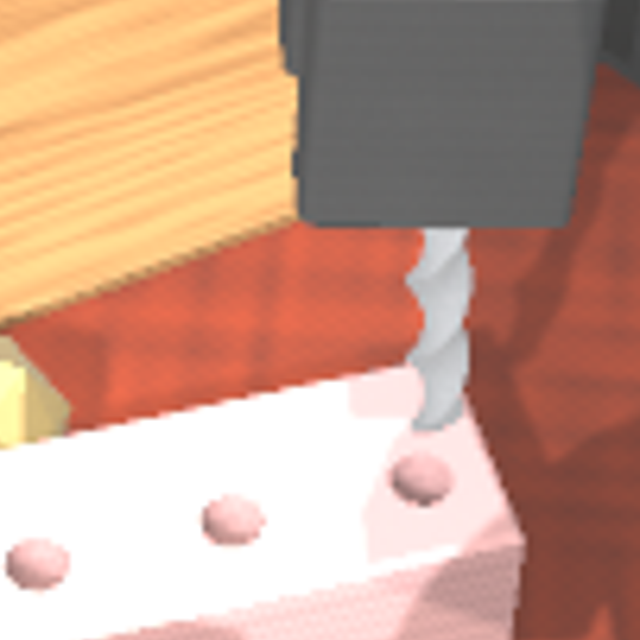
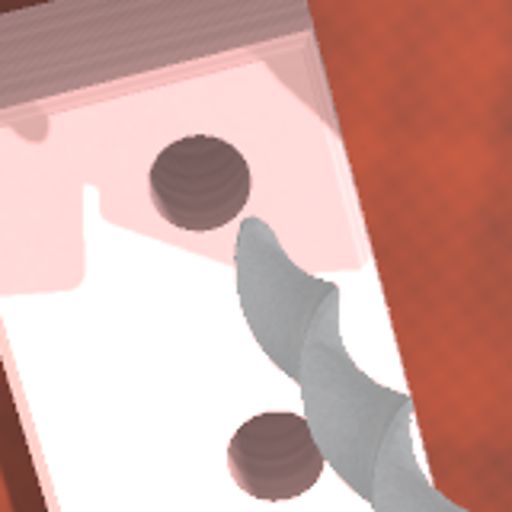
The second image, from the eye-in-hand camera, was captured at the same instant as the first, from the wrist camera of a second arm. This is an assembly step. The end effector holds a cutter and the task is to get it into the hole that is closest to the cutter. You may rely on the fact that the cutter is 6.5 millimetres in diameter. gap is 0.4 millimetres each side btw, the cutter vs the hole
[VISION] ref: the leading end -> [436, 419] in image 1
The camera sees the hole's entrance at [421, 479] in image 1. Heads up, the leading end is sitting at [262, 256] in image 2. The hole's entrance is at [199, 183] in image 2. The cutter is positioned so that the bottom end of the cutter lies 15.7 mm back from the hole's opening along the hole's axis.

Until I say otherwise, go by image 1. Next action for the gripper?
Swing the cutter's rear end 2° right and 12° away from the camera, pivoting on its leading end. Move the cutter 1 mm left and 3 mm away from the camera. Then guide it straight in.

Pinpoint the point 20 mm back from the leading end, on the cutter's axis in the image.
[437, 331]

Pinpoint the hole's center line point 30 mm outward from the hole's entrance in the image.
[437, 308]

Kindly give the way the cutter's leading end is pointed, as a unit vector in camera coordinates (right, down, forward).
[0.05, 0.49, 0.87]

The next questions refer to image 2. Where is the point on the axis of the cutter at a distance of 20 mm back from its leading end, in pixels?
[343, 389]

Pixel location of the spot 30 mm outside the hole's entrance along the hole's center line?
[220, 347]

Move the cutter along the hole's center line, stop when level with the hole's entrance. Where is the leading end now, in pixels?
[249, 175]

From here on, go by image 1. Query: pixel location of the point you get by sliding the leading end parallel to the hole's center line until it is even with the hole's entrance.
[428, 505]
